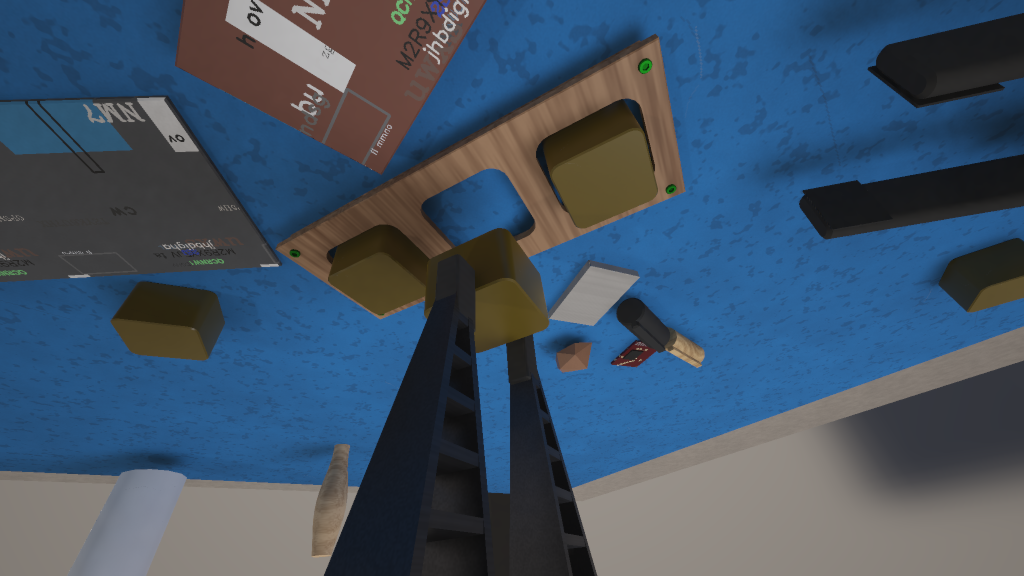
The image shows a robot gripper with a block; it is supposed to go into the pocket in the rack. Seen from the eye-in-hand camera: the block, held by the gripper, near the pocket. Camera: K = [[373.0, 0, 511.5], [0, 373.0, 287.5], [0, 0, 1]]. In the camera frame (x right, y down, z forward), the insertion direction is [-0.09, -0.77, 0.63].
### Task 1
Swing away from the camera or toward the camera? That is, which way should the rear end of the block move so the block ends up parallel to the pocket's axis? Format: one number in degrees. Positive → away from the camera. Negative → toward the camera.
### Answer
0
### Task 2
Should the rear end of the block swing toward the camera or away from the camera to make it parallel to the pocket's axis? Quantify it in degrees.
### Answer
0°
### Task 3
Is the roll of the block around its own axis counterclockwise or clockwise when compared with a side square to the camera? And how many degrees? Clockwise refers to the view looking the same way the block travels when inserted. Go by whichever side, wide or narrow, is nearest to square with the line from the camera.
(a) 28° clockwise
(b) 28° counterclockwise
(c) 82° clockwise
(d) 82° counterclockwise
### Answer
b
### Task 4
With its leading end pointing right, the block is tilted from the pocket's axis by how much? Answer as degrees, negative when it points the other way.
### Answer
0
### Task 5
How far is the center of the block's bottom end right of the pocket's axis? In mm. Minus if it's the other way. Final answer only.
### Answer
1.1
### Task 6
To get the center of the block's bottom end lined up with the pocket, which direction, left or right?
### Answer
Left
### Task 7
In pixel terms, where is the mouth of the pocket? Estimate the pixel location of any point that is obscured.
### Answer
[480, 218]
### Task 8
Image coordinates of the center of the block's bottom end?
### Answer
[486, 270]
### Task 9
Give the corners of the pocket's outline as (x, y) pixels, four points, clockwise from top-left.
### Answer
[413, 206], [498, 161], [541, 230], [466, 263]
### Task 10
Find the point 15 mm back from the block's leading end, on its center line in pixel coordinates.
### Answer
[488, 302]
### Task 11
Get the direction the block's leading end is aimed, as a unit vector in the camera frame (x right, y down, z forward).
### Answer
[-0.10, -0.77, 0.63]
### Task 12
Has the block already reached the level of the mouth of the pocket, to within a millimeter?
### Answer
No
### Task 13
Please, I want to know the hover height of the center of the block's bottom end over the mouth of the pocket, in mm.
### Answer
29.6 mm
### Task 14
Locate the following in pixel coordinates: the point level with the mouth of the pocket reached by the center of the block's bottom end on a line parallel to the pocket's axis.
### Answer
[482, 217]
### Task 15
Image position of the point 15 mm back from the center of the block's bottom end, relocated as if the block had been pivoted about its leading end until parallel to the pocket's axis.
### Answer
[488, 302]
